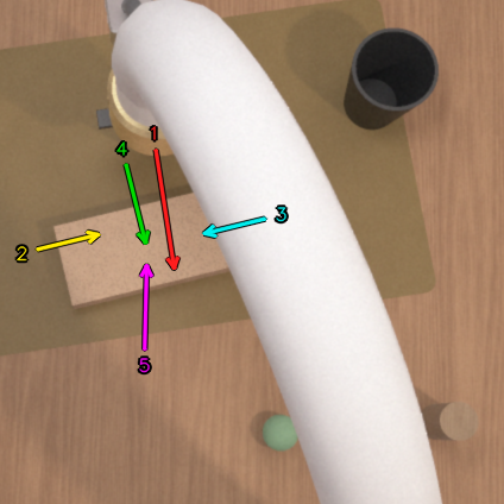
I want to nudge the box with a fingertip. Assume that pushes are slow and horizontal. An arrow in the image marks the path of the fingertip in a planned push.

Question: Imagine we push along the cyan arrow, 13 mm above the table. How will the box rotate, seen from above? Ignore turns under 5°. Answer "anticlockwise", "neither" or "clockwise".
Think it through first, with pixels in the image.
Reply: The push goes from [264, 218] to [204, 233].
In the image, it goes mostly left.
The center of mass is at [144, 248].
The push's line passes through the center of mass.
Pushing left, through the center of mass, slides it with almost no turn.
Answer: neither
